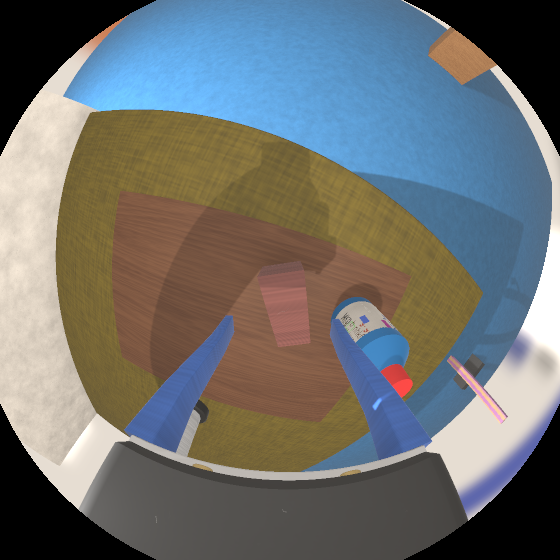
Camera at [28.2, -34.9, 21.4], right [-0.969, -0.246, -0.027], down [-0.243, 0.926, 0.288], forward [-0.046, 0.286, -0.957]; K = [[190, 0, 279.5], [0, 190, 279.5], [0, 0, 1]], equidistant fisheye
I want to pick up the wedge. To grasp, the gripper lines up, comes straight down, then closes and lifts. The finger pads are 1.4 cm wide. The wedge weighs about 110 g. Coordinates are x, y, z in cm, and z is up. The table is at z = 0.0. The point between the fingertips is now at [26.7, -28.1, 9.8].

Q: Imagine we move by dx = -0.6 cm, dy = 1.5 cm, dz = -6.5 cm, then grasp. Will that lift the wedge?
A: No.
